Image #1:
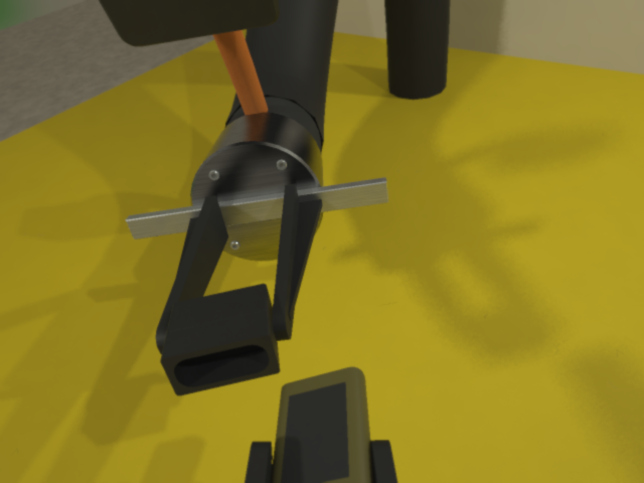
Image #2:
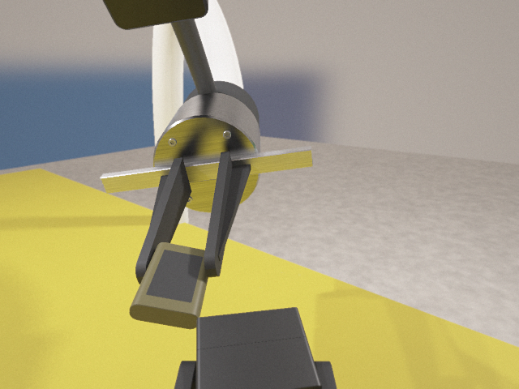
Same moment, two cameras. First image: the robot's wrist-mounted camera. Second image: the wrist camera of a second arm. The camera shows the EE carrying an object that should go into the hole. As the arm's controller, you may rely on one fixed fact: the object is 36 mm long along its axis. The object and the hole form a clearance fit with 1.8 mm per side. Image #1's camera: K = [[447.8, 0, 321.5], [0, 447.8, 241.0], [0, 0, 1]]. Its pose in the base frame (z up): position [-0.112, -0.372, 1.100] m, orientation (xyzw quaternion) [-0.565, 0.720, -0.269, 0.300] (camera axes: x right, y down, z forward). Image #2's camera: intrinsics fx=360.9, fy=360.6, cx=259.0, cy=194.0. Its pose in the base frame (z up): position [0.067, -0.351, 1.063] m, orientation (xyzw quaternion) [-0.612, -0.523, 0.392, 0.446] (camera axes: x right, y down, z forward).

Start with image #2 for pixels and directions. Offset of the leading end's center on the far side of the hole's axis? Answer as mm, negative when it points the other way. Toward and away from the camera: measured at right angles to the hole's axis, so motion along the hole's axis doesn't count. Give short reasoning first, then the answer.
Image #2: leading end at (164, 317), hole at (248, 329)
Image #1: leading end at (322, 384), hole at (222, 366)
Let g be the gap along the axis, d the offset away from image #2's camera, and s the offset to the right in image #2
s ≈ -28.2 mm
In image #2 it looks 8.8 mm out along the axis: 0.77 g - 0.63 d - 0.09 s = 8.8
In image #1 it looks 4.8 mm out along the axis: 0.7 g + 0.67 d + 0.25 s = 4.8
Solving: g = 12.2 mm, d = 5.0 mm
Final answer: 5.0

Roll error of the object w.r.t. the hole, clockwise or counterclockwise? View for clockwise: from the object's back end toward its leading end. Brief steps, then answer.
Across its leading end, its midline runs from (129, 311) to (198, 323)
Matched to the hole, that would run from (129, 316) to (198, 318)
So it's rolled about 12° counterclockwise
Final answer: counterclockwise

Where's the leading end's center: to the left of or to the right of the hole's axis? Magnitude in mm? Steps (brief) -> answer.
Leading end at (164, 317), hole at (248, 329)
Gap along the axis ≈ 12.2 mm
Pushed straight in, it lands at (160, 346)
Its miss has a component of 87.8 px left
Scale that way ≈ 3.11 px/mm
Offset = 87.8 / 3.11 = 28.2 mm
Final answer: 28.2 mm left

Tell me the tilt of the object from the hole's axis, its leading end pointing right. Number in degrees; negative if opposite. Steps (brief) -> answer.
Leading end at (164, 317)
30 mm back along its center line: (182, 262)
If it were straight, that would be at (169, 262)
The difference has a component of 12.2 px right
At about 2.41 px/mm, that's 12.2 / 2.41 = 5.1 mm
Its back end leans asin(5.1 / 30) = 10° that way, so its leading end points left
Final answer: -10

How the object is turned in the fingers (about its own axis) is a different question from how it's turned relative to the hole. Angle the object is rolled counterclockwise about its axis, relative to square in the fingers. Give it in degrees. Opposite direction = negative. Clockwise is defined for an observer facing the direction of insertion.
21

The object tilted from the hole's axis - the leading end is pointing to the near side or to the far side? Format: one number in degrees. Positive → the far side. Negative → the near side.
0
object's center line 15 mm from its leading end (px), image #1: (321, 430)
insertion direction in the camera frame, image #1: [-0.15, -0.48, 0.86]
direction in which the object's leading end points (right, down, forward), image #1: [0.02, -0.52, 0.85]
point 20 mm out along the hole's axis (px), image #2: (241, 286)
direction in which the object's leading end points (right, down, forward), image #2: [-0.02, 0.48, -0.88]
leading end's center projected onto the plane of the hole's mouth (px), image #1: (316, 353)

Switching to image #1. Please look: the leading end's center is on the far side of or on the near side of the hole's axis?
near side
